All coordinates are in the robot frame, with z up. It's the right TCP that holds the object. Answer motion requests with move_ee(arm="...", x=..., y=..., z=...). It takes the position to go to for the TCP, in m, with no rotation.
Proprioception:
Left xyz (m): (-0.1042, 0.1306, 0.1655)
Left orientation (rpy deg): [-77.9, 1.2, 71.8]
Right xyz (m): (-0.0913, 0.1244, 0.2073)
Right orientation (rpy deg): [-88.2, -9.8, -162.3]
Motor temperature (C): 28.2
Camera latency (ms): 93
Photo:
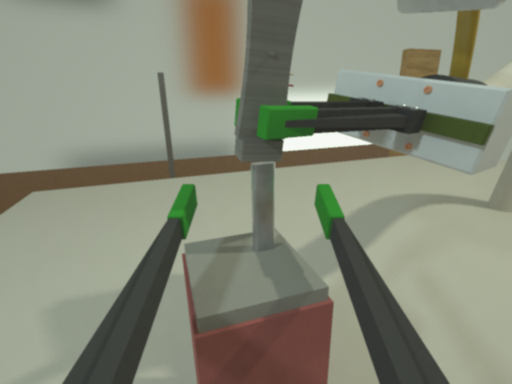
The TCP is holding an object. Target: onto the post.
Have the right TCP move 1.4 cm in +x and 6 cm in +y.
move_ee(arm="right", x=-0.0773, y=0.1844, z=0.2073)
